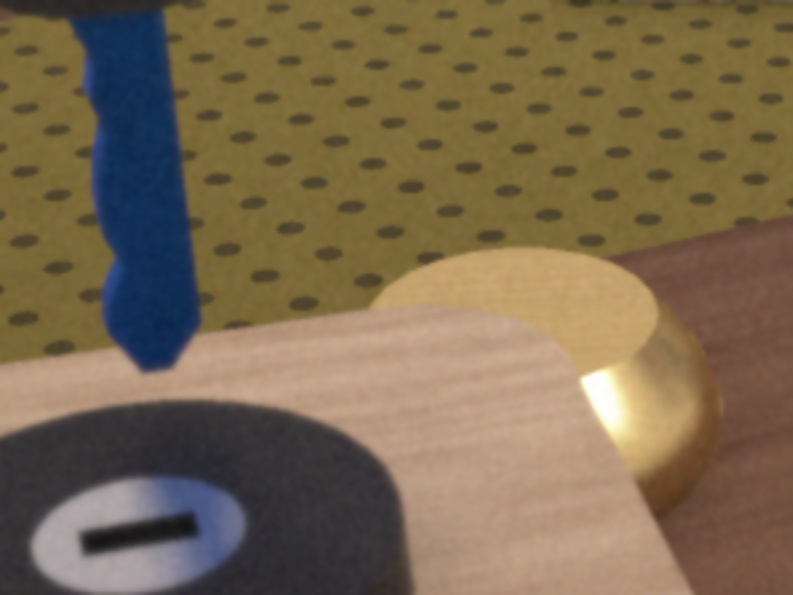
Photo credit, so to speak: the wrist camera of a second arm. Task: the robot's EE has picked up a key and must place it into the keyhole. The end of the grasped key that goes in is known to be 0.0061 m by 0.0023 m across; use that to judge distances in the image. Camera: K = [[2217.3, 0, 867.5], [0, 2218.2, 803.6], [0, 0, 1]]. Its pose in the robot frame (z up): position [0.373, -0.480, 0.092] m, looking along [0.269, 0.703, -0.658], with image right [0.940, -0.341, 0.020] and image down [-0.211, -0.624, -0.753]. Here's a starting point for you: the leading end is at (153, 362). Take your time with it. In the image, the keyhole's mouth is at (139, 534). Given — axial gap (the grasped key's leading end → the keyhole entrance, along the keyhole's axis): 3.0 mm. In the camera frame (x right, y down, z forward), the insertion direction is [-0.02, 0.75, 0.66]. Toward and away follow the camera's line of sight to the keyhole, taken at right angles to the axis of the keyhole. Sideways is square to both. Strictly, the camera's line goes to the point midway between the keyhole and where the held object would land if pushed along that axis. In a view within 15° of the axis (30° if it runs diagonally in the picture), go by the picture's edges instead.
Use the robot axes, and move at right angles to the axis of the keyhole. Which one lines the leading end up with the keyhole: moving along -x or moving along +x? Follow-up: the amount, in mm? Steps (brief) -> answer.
Move right ≈ -3.1 mm, along [1.00, 0.00, 0.00]
Move to the far side ≈ -14.6 mm, along [0.00, 1.00, 0.00]
x: -3.1 × 1.0 + -14.6 × 0.0 = -3.1 mm
=> -x, 3.1 mm
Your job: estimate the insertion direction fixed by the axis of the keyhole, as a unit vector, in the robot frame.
[0.00, 0.00, -1.00]
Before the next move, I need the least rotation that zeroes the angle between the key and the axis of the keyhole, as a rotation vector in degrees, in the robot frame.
[-2, -4, 0]
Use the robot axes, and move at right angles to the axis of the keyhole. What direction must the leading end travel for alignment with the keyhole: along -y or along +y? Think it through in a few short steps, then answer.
Move right ≈ -3.1 mm, along [1.00, 0.00, 0.00]
Move to the far side ≈ -14.6 mm, along [0.00, 1.00, 0.00]
y: -3.1 × 0.0 + -14.6 × 1.0 = -14.6 mm
=> -y
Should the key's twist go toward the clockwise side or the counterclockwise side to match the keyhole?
clockwise
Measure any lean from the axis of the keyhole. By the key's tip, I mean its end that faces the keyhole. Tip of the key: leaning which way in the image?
Left
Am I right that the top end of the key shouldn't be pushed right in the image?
Yes
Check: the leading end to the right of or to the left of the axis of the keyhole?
Right
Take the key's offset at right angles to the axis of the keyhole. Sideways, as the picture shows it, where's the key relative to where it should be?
Too far right
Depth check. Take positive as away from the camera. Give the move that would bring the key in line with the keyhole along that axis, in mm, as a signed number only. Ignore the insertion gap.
-14.6
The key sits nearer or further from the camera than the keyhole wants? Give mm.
Further, 14.6 mm.
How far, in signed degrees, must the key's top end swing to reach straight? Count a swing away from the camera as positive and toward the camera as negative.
+2°
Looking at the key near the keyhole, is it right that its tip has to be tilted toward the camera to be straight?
Yes
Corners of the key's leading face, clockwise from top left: (135, 355), (165, 351), (172, 369), (142, 373)
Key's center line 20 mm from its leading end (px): (110, 57)
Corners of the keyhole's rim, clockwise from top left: (78, 531), (194, 511), (201, 537), (82, 558)
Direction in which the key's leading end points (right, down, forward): [-0.09, 0.74, 0.67]
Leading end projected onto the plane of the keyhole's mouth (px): (162, 403)
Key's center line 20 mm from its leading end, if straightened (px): (86, 53)
